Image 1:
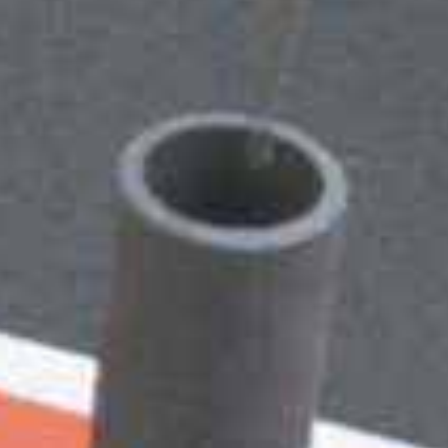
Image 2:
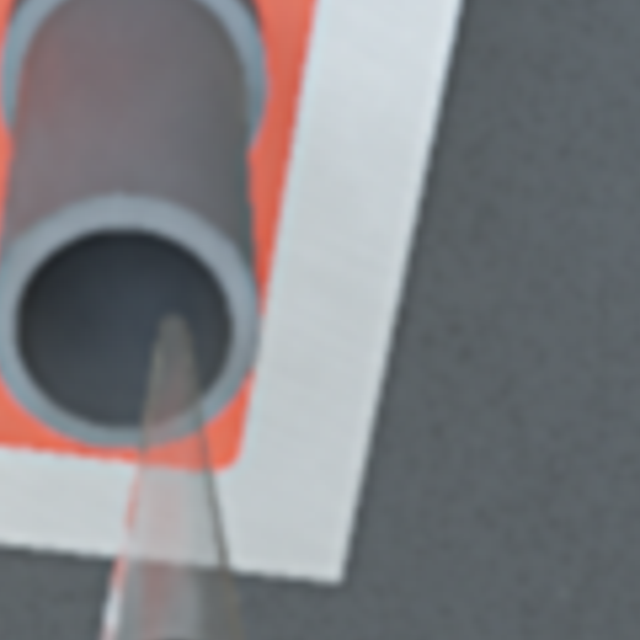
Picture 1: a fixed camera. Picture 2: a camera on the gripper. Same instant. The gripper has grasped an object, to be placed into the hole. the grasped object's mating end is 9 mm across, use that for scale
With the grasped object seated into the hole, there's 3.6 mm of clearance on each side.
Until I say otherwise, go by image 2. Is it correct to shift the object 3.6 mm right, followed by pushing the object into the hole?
No. That move goes the wrong way. Shift the object 3.6 mm left. Then guide it straight in.
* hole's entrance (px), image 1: (232, 176)
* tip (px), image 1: (256, 164)
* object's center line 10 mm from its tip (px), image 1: (268, 67)
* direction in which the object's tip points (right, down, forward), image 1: [-0.07, 0.74, 0.67]
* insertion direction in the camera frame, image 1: [-0.07, 0.74, 0.67]
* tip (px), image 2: (174, 327)
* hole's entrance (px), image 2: (123, 330)
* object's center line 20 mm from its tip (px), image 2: (174, 465)
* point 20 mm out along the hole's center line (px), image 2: (118, 464)
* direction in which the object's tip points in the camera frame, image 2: [0.00, -0.60, 0.80]
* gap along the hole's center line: 4.3 mm
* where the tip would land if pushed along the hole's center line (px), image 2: (173, 301)
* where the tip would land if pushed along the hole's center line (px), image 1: (251, 204)
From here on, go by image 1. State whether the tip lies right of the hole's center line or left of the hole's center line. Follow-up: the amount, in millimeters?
1.9 mm right
